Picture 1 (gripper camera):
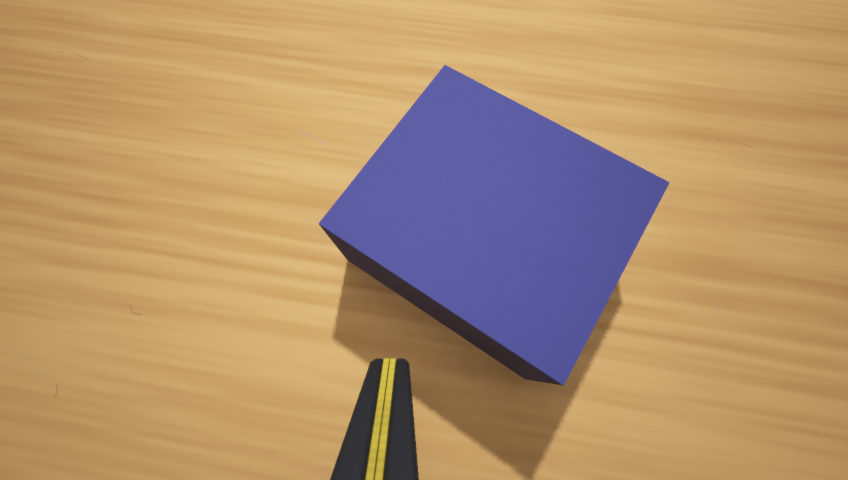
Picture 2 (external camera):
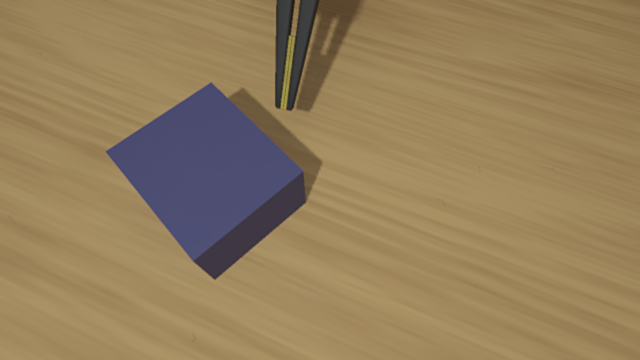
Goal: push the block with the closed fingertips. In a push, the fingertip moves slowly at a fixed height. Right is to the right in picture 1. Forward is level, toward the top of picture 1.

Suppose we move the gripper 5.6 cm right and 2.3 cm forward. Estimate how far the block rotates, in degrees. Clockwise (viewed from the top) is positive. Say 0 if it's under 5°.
-33

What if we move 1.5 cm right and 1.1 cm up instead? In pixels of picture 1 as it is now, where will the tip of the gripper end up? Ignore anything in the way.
(449, 363)

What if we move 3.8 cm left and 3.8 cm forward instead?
(259, 223)
